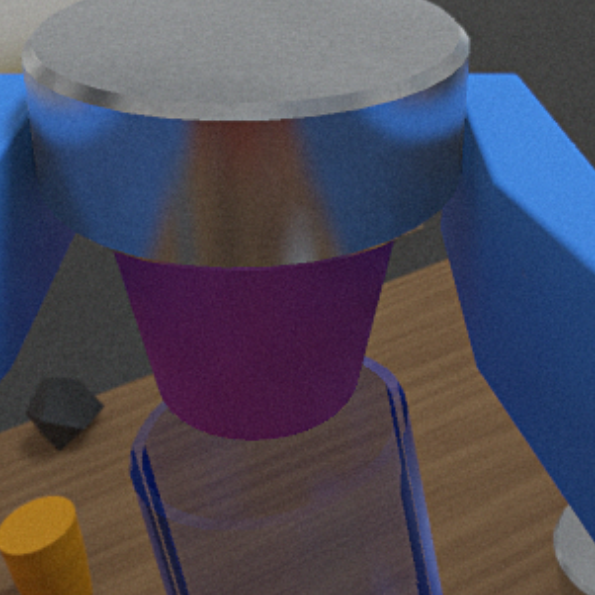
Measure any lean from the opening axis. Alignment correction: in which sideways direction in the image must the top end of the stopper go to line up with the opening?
Left
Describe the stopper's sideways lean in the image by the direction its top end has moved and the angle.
Right, 9.5°
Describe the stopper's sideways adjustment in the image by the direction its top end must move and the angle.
Left, 9.5°
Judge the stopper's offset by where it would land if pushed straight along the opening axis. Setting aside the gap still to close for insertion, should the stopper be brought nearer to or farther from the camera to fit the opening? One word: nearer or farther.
farther
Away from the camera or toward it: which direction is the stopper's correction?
Away from the camera.
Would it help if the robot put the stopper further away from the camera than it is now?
Yes
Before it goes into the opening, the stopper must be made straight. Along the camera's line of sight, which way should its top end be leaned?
Away from the camera
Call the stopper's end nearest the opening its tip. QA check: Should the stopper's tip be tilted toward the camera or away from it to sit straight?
The tip should be tilted 7.1° toward the camera.
